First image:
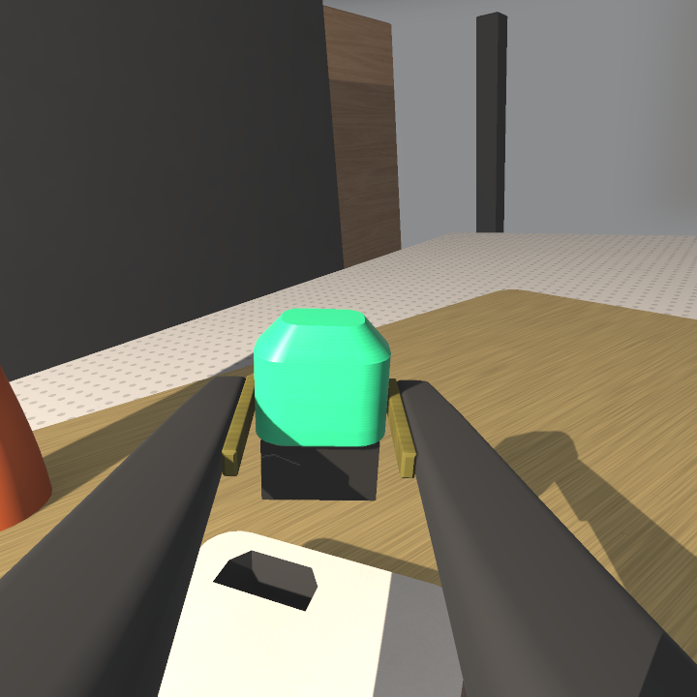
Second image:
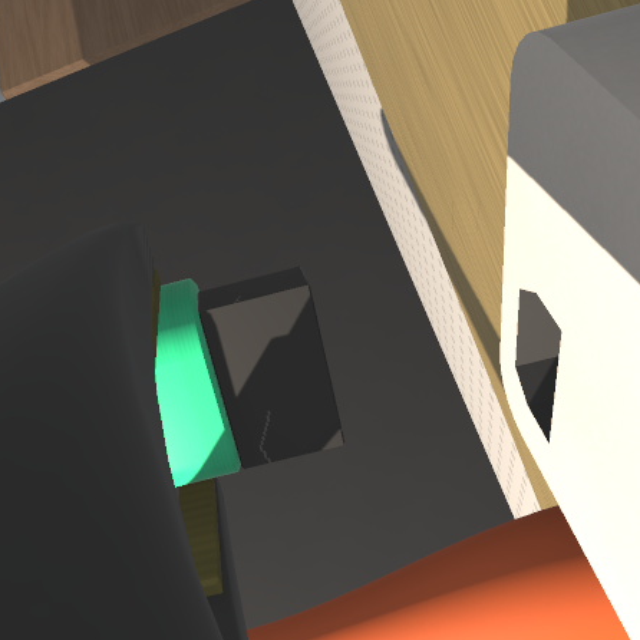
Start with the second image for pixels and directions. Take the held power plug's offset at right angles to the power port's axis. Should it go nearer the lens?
No
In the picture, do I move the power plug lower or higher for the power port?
Move it lower in the picture.
